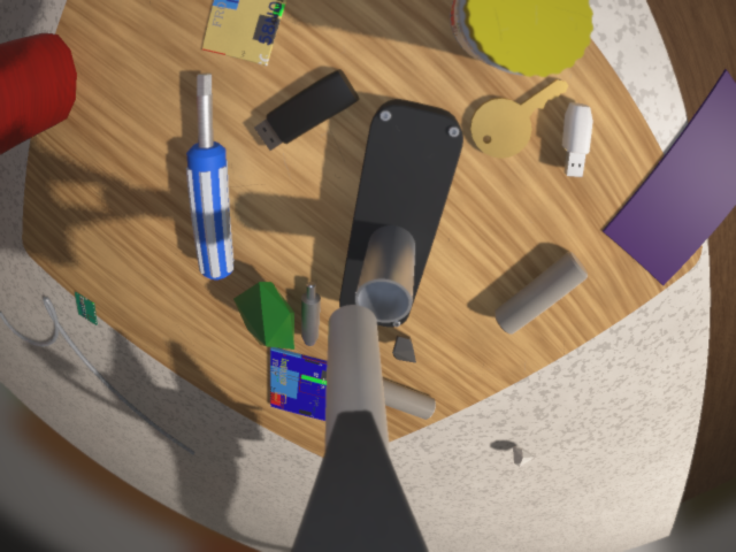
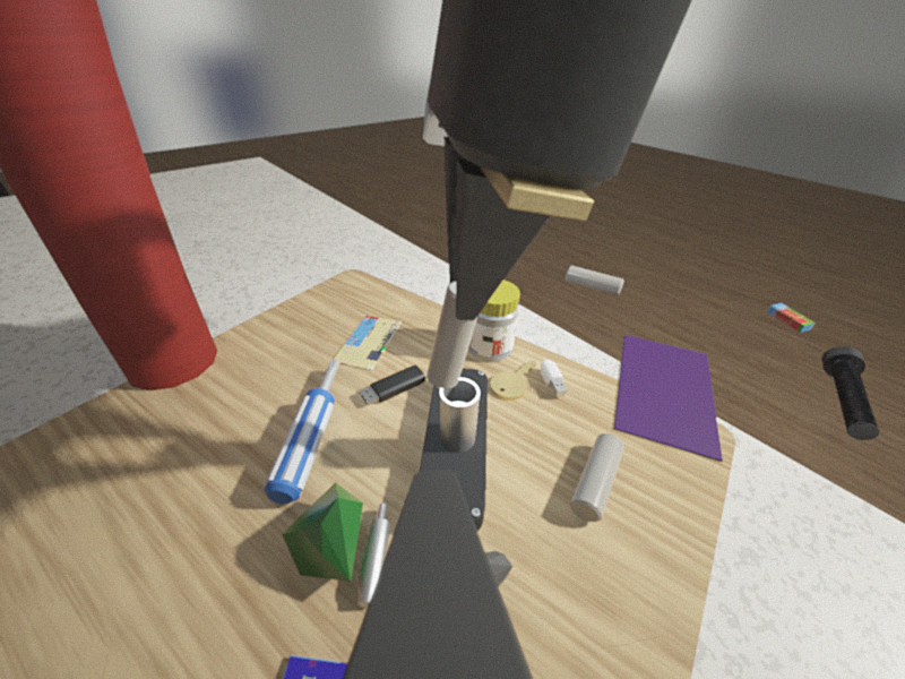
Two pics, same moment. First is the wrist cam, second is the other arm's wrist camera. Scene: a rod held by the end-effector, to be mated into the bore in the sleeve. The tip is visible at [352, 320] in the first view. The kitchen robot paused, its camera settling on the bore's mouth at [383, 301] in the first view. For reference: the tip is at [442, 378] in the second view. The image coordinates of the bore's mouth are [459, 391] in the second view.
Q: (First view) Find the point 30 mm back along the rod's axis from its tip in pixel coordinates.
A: [354, 385]
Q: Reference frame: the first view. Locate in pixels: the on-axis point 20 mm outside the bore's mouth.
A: [377, 338]
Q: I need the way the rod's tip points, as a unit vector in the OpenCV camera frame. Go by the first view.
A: [-0.05, -0.58, 0.81]
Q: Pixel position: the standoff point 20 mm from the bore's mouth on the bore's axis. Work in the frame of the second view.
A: [461, 365]
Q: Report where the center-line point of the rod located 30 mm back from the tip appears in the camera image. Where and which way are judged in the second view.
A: [453, 335]
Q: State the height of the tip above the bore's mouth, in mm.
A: 11.4 mm
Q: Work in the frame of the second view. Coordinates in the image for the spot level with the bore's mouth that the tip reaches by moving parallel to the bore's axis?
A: [441, 393]
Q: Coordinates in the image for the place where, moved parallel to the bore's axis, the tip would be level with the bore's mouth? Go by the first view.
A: [357, 301]
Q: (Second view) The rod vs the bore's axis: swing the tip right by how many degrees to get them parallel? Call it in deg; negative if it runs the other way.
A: 10
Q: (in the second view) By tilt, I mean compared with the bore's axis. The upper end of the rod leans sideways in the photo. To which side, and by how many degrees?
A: Right, 10°
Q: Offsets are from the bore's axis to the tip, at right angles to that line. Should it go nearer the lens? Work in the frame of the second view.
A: No
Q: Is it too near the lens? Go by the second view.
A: Yes
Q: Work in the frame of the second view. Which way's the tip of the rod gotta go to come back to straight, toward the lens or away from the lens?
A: Away
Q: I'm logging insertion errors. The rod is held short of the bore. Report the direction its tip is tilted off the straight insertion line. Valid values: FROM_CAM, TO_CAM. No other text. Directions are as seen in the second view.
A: TO_CAM
